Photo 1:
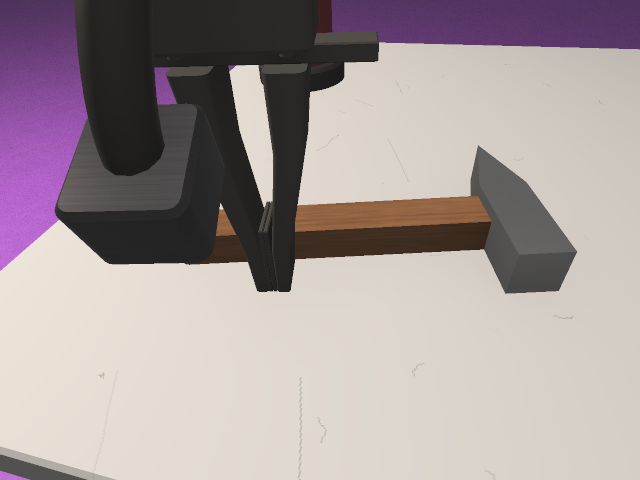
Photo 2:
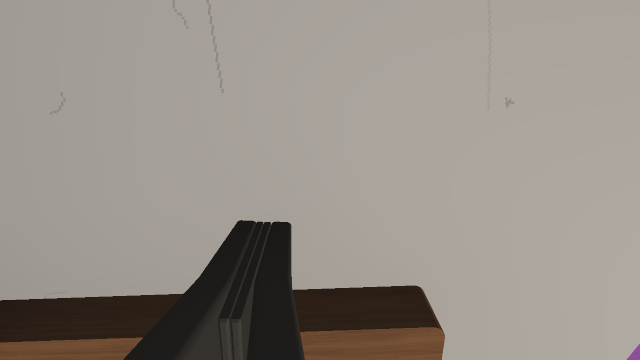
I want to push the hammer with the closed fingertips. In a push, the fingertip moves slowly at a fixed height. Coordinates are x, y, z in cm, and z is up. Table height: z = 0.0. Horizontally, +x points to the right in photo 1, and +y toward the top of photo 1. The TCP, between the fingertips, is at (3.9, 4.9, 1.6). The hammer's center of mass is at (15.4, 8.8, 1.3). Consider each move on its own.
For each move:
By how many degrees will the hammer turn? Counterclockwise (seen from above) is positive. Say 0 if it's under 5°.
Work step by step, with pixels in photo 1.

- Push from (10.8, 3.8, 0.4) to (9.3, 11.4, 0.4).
Center of mass: (490, 221)
Path: (421, 304) to (374, 210)
Looking along the push, its line passes 5.5 cm left of the center of mass.
Pushing on the left turns it clockwise.
Answer: -36

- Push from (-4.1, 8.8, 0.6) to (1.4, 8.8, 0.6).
Center of mass: (490, 221)
Path: (144, 242) to (239, 239)
The line of the push goes through the center of mass.
That leaves almost no lever to turn it.
Answer: 0
